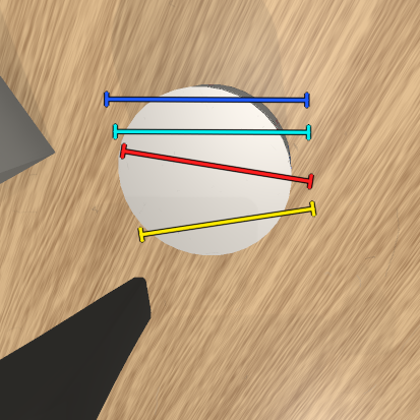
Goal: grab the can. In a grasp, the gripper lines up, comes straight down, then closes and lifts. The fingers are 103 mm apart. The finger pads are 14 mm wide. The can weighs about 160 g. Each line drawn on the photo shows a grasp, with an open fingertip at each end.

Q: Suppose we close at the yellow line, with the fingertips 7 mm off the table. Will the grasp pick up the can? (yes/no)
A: no
